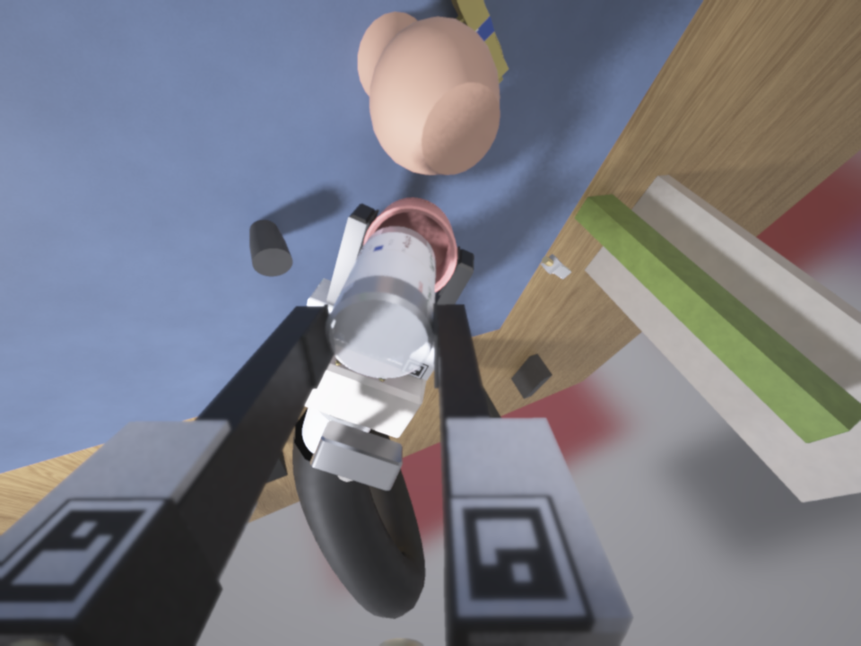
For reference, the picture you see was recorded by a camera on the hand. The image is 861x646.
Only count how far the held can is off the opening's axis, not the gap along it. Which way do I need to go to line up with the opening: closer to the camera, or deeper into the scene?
Closer to the camera.
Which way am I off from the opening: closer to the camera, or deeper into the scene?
Deeper into the scene.
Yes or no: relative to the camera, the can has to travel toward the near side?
Yes
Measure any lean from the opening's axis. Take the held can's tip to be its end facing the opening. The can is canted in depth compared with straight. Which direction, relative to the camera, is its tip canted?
Toward the camera
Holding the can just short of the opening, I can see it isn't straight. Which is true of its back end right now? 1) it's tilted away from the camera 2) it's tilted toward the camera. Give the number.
1
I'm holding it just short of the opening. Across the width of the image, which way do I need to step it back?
To the right.
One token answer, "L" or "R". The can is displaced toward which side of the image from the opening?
L
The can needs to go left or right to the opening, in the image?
Right
